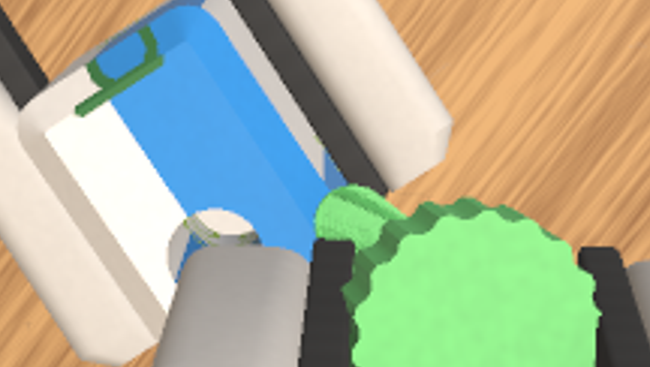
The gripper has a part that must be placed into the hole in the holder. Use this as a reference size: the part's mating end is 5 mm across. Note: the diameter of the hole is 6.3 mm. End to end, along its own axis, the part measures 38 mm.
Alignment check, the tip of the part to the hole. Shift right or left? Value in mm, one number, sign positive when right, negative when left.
-9
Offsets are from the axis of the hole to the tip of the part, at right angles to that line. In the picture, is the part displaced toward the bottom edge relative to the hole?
No
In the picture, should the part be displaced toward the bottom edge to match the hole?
Yes
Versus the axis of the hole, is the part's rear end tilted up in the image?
Yes
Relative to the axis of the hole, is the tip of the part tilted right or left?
Left
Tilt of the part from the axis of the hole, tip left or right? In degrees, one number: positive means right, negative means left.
-9
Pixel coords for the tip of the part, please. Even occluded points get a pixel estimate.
[350, 221]
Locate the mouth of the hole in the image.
[215, 256]
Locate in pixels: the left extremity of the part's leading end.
[313, 222]
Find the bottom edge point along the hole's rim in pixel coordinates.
[216, 304]
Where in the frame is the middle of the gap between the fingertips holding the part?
[464, 291]
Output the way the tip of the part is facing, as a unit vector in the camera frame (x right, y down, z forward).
[-0.18, -0.15, 0.97]
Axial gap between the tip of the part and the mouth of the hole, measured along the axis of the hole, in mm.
Hard to tell from nearly end-on: about 0 to 13 mm. A look from the side would help.
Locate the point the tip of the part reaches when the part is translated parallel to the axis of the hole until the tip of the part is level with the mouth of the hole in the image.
[350, 218]
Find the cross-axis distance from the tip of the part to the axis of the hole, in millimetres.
9
